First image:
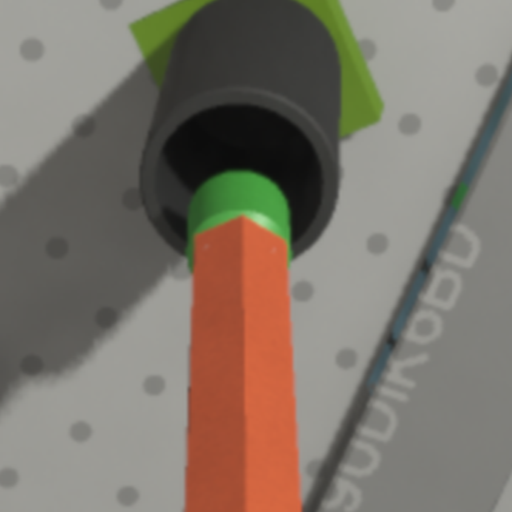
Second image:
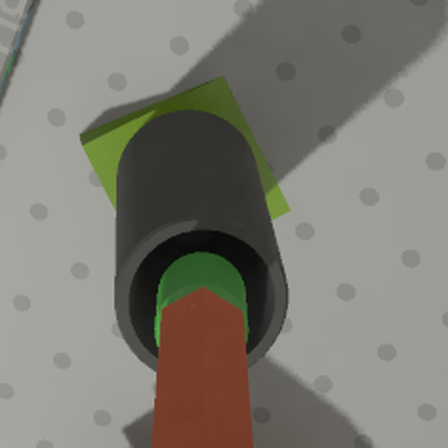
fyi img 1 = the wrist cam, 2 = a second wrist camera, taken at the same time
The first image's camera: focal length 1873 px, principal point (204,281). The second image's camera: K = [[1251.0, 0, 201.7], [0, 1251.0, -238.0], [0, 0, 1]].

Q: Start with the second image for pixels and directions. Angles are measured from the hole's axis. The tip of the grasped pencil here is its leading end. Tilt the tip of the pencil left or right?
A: Left
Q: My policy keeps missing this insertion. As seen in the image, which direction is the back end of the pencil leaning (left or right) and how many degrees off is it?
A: Left, 3 degrees
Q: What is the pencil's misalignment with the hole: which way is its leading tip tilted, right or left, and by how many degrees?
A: Right, 3 degrees
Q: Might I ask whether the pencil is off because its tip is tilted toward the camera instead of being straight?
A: No
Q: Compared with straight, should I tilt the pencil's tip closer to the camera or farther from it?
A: Closer to the camera.
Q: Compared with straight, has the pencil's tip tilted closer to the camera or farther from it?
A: Farther from the camera.
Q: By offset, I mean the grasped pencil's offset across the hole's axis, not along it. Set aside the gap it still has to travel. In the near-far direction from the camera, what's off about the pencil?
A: It's too near the camera.
